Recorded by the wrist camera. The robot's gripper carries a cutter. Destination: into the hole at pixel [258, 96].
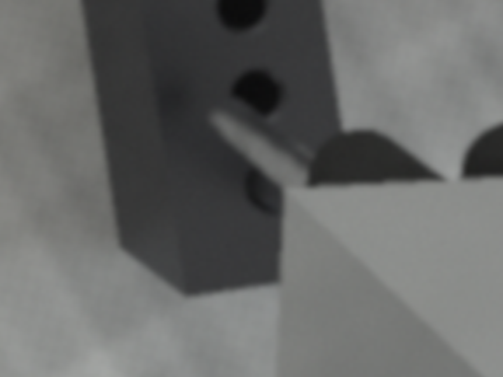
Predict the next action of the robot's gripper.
Tilt the cutter's rear end 8.1° toward the top of the picture, pivoting on its leading end. Shift the cutter 3 mm toward the top of the picture and 6 mm further from the camera. Then push it straight in.

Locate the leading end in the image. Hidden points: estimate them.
(227, 116)

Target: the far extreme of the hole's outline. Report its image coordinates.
(281, 105)

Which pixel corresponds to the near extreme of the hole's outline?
(235, 88)

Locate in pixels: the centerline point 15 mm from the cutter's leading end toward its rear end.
(285, 161)

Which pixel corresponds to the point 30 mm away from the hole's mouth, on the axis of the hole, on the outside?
(417, 150)

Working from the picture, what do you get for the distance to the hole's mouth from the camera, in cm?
16.8 cm

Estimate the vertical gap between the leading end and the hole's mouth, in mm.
6 mm

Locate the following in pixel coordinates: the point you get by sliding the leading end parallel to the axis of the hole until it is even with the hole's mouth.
(201, 106)

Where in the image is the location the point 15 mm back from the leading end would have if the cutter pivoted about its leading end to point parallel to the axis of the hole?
(297, 143)

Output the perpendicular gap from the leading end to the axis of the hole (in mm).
7 mm
